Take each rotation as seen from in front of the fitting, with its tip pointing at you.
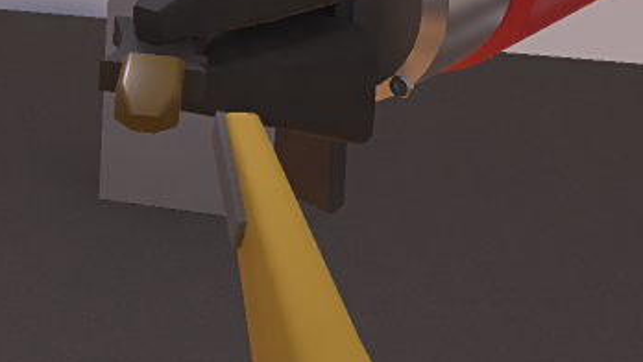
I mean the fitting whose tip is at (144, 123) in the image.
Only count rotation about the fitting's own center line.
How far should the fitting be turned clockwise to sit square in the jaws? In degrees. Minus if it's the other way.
-7.7
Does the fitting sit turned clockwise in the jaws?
Yes
